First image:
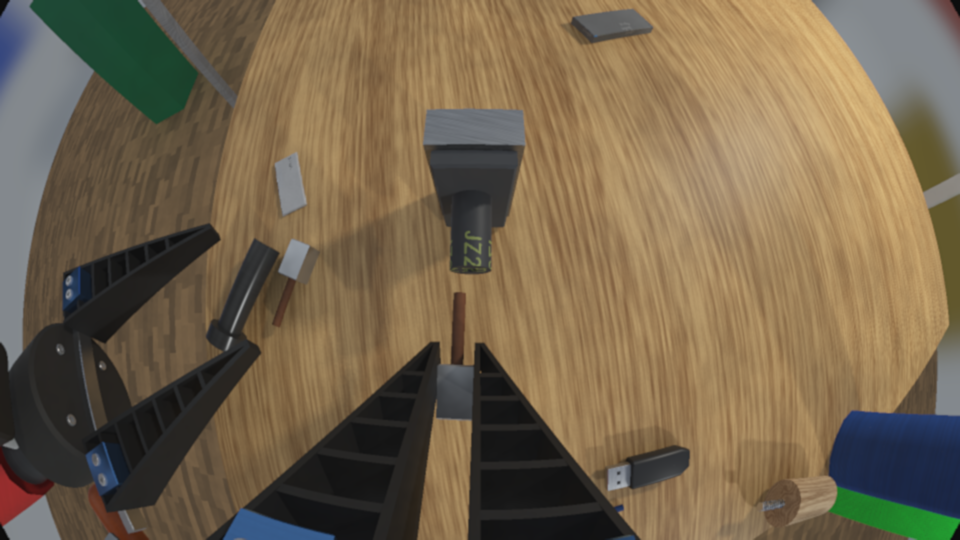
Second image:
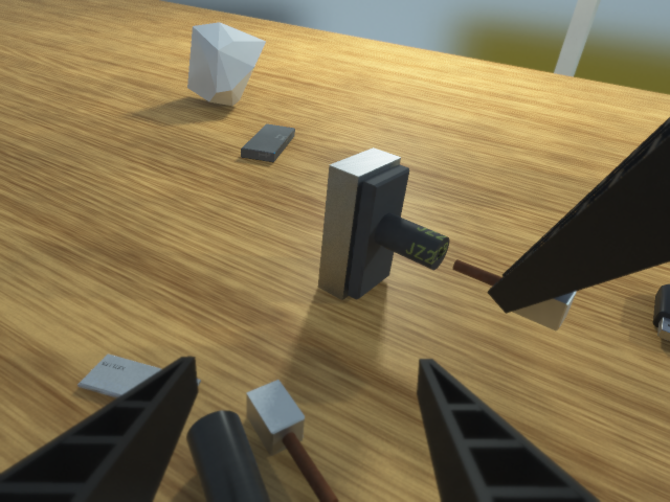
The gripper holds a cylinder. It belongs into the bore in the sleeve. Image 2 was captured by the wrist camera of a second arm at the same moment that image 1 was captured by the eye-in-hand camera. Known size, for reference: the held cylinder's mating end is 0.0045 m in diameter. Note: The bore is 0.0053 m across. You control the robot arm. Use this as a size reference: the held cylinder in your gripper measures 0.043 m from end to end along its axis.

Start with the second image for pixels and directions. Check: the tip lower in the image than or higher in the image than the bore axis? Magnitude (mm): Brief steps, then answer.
Tip at (455, 264), bore at (440, 253)
Gap along the axis ≈ 8.4 mm
Pushed straight in, it lands at (436, 256)
Its miss has a component of 4.0 px down in the image
Scale that way ≈ 2.44 px/mm
Offset = 4.0 / 2.44 = 1.6 mm
Answer: 1.6 mm lower

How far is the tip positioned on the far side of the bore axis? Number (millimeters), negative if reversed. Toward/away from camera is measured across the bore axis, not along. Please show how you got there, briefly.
The second image: tip at (455, 264), bore at (440, 253)
The first image: tip at (459, 293), bore at (470, 270)
Let g be the gap along the axis, d the offset away from the second image's camera, and s the offset downward in the second image
s ≈ 1.6 mm
In the second image it looks 7.1 mm out along the axis: 0.96 g + 0.29 d = 7.1
In the first image it looks -3.6 mm across the axis (right is positive): 0.86 d - 0.5 s = -3.6
Solving: g = 8.4 mm, d = -3.3 mm
Answer: -3.3

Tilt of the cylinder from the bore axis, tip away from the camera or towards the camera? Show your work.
If it were straight, the cylinder would be seen about 75° from end-on
It's seen about 73° from end-on
Its tail end leans 75 - 73 = 2° towards the camera, so its tip points away from the camera
Answer: Away

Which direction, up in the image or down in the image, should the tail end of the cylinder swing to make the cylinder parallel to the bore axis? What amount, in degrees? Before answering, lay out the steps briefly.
Tip at (455, 264)
30 mm back along its center line: (529, 295)
If it were straight, that would be at (529, 297)
The difference has a component of 2.2 px up in the image
At about 2.72 px/mm, that's 2.2 / 2.72 = 0.8 mm
Its tail end leans asin(0.8 / 30) = 2° that way, so its tip points down in the image
Answer: 2 degrees down
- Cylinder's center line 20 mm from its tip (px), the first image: (457, 350)
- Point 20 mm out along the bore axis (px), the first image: (469, 326)
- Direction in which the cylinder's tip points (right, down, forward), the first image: [0.03, -0.97, 0.26]
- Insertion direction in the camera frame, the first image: [0.01, -0.98, 0.22]
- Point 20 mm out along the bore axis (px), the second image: (485, 273)
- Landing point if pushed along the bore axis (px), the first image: (460, 269)
